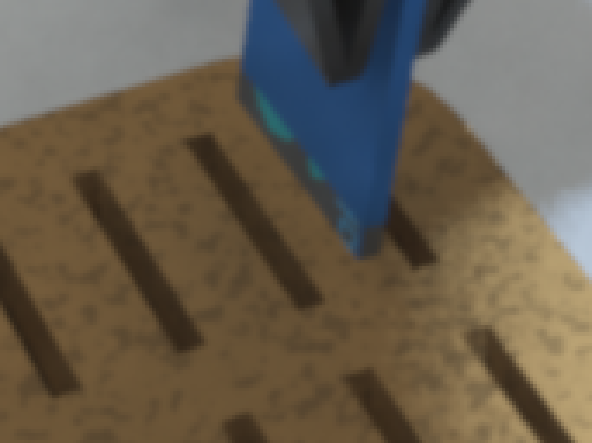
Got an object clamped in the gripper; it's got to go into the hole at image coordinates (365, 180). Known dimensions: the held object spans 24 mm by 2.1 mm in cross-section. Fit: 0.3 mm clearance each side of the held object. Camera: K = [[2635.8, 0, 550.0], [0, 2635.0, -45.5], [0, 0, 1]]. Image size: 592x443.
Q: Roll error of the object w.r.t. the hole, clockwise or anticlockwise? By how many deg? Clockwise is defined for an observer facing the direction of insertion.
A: 1 degree anticlockwise

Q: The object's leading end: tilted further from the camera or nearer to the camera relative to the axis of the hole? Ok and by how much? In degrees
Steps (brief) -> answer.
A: If it were straight, the object would be seen about 47° from end-on
It's seen about 51° from end-on
Its rear end leans 51 - 47 = 4° further from the camera, so its leading end points nearer to the camera
Answer: 4 degrees nearer

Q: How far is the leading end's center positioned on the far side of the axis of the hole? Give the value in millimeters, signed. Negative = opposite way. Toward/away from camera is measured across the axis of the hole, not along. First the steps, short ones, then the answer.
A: Leading end at (305, 175), hole at (365, 180)
Gap along the axis ≈ 3.9 mm
Pushed straight in, it lands at (305, 208)
Its miss has a component of 27.7 px nearer to the camera
Scale that way ≈ 7.55 px/mm
Offset = 27.7 / 7.55 = 3.7 mm
Answer: -3.7

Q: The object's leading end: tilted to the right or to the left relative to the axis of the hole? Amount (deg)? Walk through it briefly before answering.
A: Leading end at (305, 175)
10 mm back along its center line: (319, 87)
If it were straight, that would be at (305, 90)
The difference has a component of 13.8 px to the right
At about 11.55 px/mm, that's 13.8 / 11.55 = 1.2 mm
Its rear end leans asin(1.2 / 10) = 7° that way, so its leading end points to the left
Answer: 7 degrees left

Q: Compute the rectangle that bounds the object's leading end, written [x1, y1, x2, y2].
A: [235, 95, 379, 262]

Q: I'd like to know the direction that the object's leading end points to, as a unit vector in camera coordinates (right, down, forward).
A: [-0.17, 0.82, 0.55]

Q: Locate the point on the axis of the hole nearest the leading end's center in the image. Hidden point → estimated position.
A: (365, 148)
